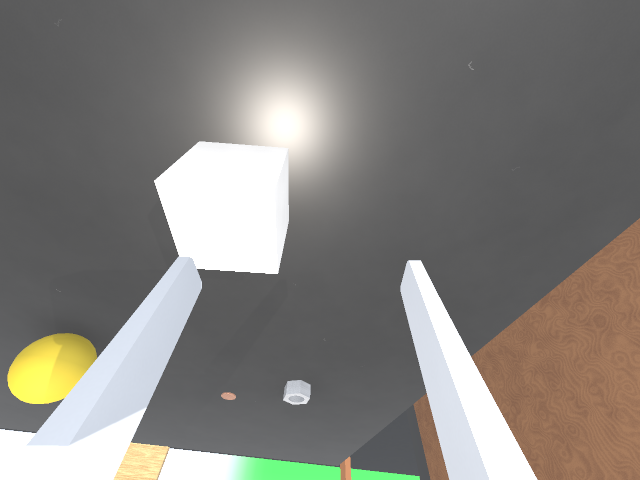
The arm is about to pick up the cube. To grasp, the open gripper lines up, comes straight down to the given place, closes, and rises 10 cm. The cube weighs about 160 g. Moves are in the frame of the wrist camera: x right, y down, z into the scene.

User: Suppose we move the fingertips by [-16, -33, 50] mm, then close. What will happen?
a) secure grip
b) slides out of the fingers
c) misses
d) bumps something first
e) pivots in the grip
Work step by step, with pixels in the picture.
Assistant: Open fingertips: [209, 203] and [349, 205]
Their height above the table: 33 mm
Way in: a finger hits the cube at [198, 236].
Answer: d

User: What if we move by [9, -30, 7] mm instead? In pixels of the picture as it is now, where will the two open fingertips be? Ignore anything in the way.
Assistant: [227, 197] and [420, 199]

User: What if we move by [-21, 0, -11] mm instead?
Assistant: [124, 274] and [353, 278]

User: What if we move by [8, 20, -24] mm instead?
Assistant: [190, 344] and [454, 350]
